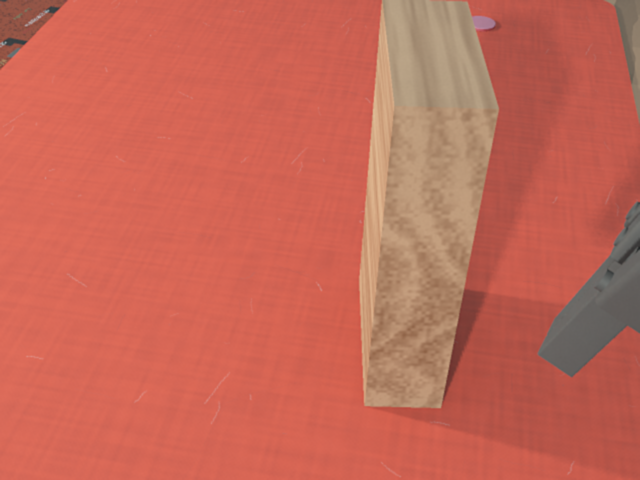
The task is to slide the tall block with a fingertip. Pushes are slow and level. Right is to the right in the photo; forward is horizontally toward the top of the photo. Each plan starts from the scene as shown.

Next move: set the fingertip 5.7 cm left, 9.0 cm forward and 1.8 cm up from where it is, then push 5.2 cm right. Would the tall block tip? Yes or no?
Yes

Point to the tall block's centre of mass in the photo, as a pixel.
[413, 214]

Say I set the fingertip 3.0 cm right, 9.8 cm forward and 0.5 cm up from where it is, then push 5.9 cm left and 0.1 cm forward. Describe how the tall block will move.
It starts to tip over.
